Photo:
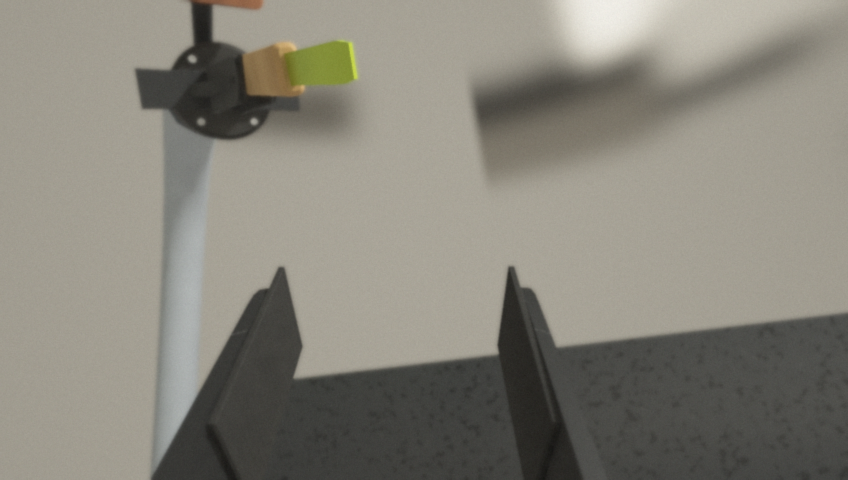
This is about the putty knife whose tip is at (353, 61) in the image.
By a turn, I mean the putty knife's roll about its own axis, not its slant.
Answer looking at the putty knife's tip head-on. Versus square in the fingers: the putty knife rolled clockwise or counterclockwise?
counterclockwise

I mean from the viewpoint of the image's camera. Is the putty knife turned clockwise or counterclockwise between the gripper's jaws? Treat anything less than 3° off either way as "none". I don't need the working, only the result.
counterclockwise
